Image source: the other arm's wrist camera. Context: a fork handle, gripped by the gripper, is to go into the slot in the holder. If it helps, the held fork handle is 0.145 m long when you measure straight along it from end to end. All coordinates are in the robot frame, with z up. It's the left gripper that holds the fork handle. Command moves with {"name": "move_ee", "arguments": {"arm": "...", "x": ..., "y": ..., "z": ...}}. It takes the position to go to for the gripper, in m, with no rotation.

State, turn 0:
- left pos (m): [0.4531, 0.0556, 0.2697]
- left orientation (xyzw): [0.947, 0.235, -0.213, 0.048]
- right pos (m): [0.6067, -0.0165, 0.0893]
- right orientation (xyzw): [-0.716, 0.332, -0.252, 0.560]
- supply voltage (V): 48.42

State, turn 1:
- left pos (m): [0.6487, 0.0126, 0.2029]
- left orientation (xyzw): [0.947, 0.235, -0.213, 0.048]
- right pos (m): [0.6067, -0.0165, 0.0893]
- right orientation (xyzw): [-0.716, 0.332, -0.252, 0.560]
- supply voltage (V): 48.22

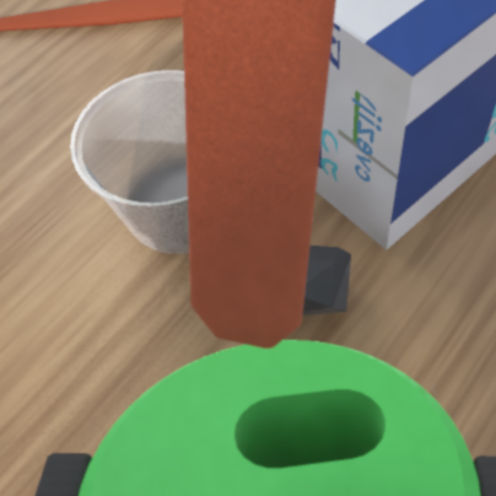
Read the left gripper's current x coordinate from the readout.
0.6487
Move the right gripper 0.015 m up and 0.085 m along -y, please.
{"name": "move_ee", "arguments": {"arm": "right", "x": 0.6067, "y": -0.1015, "z": 0.1043}}
